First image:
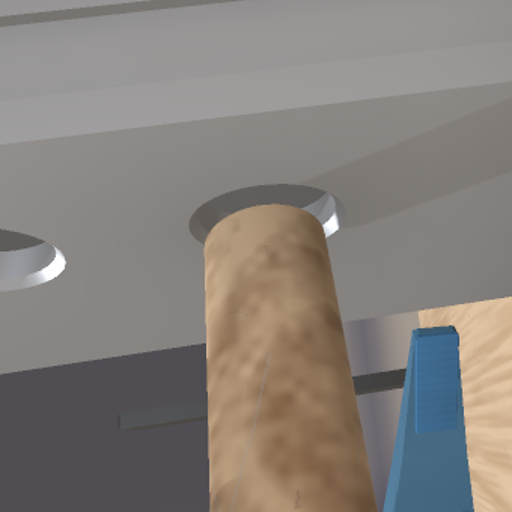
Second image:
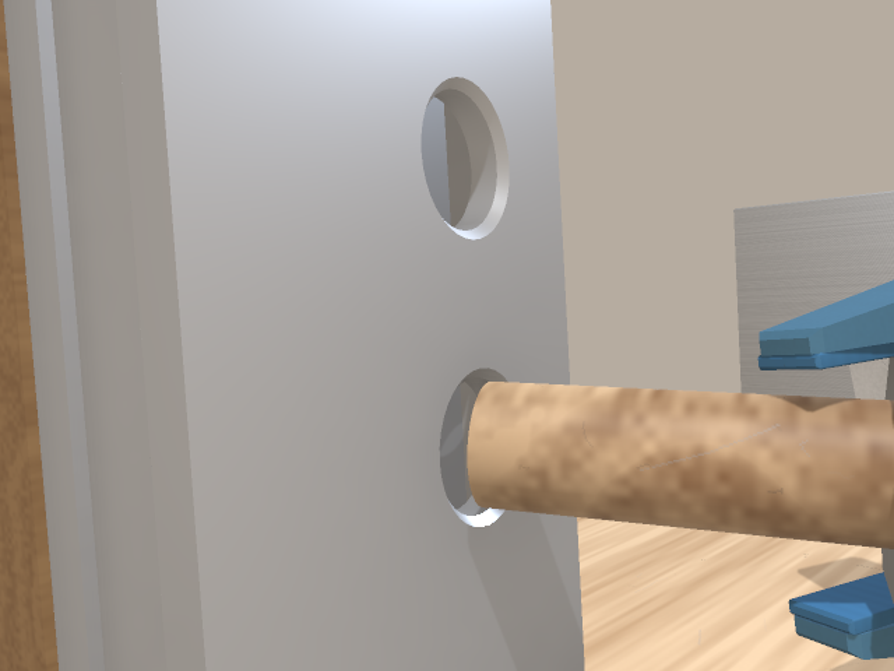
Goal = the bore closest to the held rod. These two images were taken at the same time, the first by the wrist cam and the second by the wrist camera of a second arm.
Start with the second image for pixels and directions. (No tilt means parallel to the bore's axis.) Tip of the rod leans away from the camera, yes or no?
No
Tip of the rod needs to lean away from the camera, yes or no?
Yes
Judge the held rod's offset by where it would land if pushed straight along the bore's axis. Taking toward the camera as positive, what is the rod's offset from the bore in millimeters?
3 mm
